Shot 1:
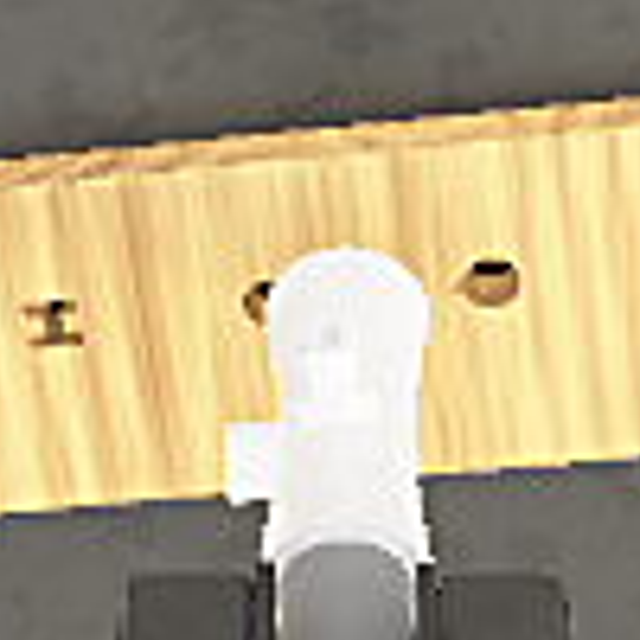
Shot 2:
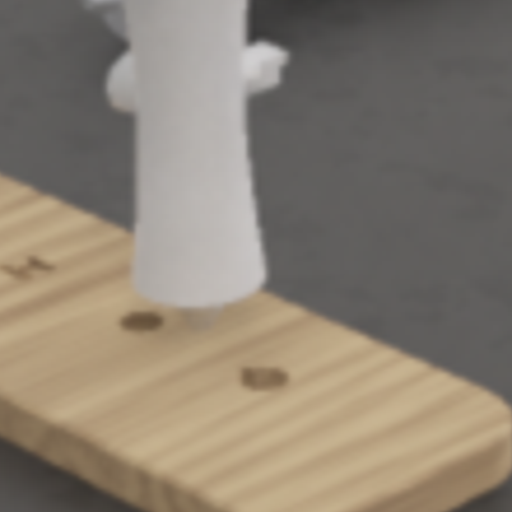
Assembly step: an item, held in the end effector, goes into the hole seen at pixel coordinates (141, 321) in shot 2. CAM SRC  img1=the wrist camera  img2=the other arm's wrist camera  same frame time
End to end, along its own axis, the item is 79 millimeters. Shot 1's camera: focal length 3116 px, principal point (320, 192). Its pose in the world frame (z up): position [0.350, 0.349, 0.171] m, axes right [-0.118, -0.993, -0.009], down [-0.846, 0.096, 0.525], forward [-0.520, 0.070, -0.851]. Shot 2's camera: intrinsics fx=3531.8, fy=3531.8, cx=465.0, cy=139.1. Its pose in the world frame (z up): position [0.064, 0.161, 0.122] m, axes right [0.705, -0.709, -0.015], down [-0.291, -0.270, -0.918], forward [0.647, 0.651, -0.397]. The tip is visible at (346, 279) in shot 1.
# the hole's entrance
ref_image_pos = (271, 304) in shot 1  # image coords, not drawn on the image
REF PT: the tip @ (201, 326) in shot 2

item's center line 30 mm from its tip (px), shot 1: (345, 552)
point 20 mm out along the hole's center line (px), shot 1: (264, 478)
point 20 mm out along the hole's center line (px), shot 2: (128, 101)
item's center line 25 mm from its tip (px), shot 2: (187, 46)
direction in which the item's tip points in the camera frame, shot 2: [0.02, 0.92, 0.40]
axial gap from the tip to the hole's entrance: 0.7 mm
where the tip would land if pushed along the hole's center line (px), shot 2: (201, 334)
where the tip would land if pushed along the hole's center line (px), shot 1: (346, 273)
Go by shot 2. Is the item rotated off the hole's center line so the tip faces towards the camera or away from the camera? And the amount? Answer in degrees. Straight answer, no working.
0 degrees
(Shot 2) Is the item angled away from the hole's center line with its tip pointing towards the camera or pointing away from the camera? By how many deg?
0 degrees
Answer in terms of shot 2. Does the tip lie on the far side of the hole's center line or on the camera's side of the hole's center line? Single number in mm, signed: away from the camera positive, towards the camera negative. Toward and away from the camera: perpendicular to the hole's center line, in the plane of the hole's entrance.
-3.0
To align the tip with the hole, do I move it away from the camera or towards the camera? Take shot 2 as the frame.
away
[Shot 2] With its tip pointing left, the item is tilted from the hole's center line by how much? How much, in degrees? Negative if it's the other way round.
0
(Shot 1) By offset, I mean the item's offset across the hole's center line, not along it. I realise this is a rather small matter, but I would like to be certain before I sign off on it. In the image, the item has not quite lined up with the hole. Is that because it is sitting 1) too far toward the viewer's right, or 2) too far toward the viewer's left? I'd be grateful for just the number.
1
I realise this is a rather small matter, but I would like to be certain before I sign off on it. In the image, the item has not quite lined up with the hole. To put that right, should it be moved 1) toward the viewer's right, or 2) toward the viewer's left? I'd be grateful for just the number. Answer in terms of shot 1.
2
